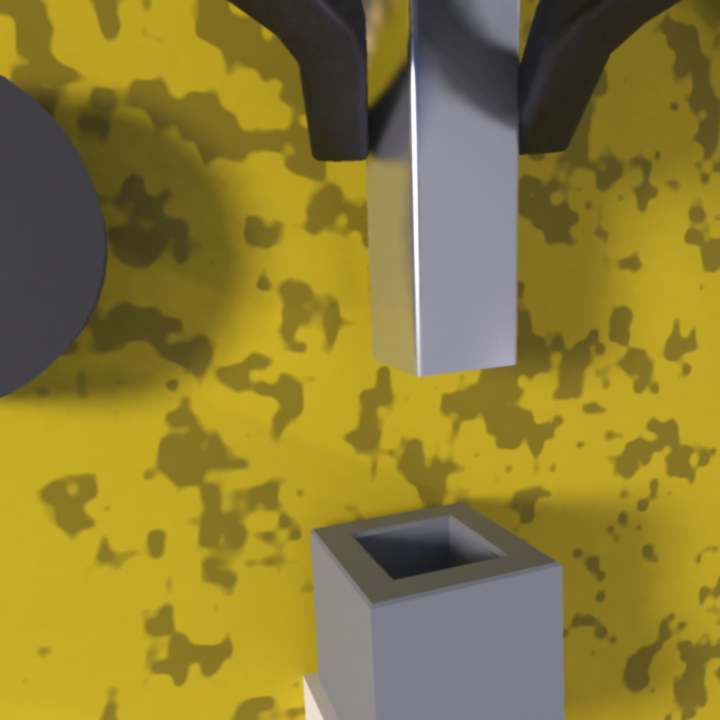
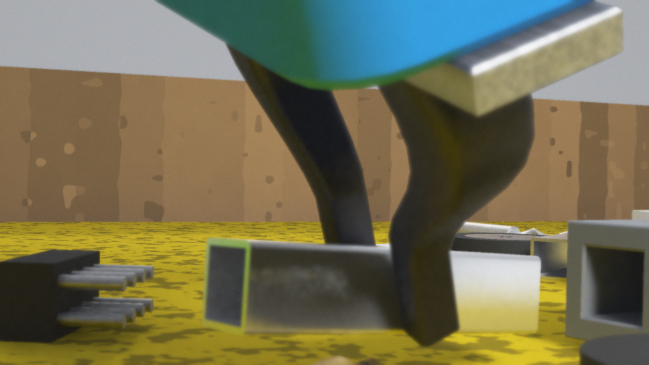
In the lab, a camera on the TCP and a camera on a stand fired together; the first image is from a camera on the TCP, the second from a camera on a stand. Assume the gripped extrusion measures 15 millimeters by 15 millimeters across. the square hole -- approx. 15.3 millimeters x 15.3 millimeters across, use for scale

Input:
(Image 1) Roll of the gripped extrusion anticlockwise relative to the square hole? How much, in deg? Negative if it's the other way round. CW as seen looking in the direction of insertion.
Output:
2

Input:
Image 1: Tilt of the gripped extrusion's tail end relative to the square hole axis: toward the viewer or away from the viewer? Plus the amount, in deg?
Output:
4° toward

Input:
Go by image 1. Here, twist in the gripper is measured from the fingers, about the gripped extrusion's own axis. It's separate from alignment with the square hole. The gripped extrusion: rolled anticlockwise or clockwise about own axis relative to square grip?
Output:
Anticlockwise

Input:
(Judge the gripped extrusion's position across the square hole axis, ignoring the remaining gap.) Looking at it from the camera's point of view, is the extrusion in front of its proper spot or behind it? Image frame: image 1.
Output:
behind

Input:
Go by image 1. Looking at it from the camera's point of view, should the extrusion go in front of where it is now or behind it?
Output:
front

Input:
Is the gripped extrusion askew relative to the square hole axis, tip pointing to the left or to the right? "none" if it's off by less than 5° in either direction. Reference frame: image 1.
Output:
none
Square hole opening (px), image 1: (424, 543)
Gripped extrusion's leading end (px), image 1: (441, 360)
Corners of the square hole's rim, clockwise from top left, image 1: (354, 534), (448, 516), (502, 554), (395, 577)
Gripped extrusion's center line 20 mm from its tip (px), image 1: (439, 210)
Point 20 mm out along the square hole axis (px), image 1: (419, 401)
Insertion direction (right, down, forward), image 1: [0.05, 0.99, 0.12]
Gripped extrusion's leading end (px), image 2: (511, 292)
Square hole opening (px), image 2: (611, 285)
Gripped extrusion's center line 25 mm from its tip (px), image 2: (415, 289)
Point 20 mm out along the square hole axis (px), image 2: (544, 290)
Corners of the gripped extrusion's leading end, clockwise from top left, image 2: (487, 252), (541, 256), (537, 333), (483, 325)
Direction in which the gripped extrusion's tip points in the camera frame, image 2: [0.83, 0.08, 0.56]
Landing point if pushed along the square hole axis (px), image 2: (597, 286)
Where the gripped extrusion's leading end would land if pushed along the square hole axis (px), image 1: (448, 537)
